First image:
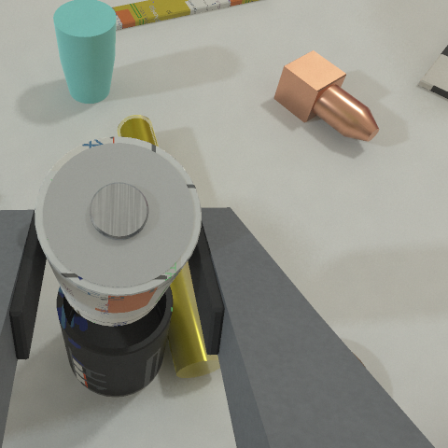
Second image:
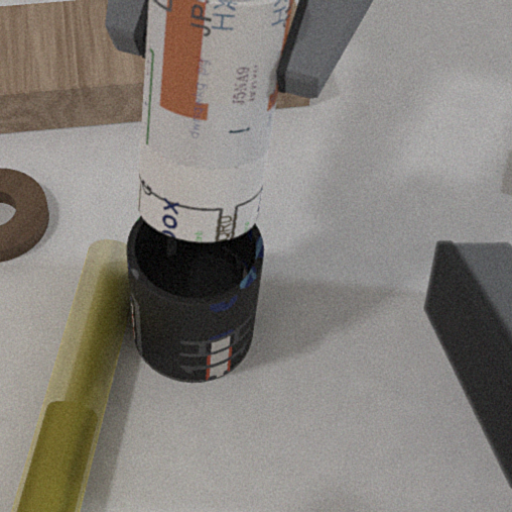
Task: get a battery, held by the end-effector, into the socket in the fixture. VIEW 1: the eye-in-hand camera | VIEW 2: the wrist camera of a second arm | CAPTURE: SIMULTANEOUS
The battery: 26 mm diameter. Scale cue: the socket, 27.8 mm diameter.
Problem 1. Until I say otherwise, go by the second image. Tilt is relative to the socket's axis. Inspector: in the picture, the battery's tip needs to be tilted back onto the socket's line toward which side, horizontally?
Right
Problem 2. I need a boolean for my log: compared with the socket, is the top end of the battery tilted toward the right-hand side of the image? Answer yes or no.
yes
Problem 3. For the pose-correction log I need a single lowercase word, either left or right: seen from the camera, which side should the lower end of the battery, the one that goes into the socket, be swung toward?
right
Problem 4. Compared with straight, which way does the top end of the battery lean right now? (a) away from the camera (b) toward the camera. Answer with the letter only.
a
